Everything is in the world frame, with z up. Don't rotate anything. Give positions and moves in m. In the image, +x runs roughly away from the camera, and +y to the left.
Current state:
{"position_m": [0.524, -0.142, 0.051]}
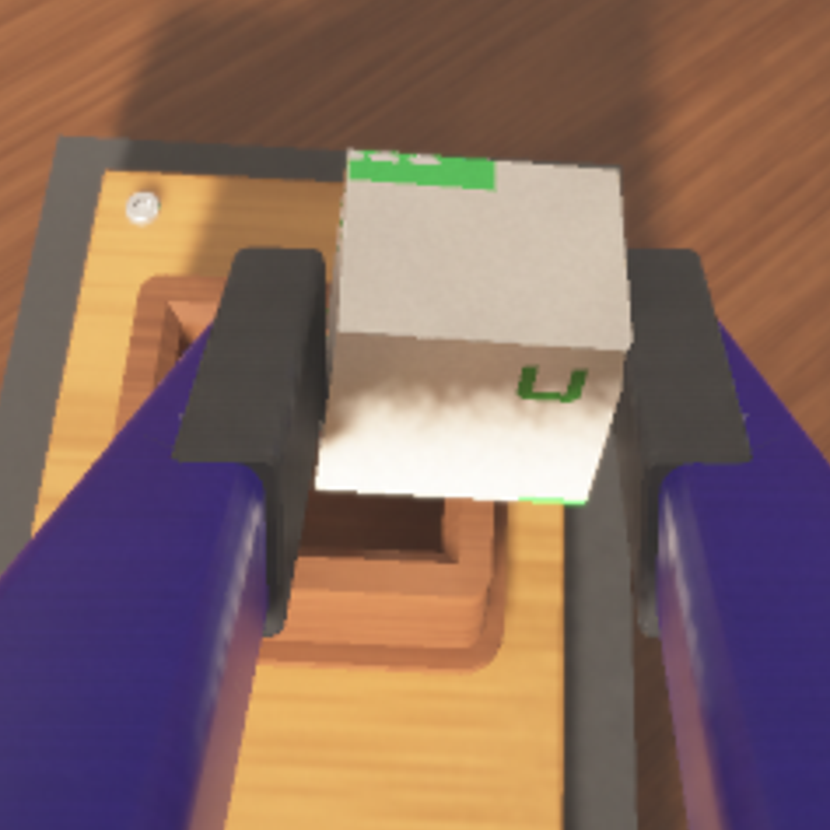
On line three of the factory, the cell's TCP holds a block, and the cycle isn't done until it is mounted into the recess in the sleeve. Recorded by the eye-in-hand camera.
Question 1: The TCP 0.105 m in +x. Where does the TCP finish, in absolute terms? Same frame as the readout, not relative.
[0.629, -0.142, 0.051]

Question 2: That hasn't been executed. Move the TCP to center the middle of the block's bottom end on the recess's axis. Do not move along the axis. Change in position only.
[-0.002, 0.014, 0.000]
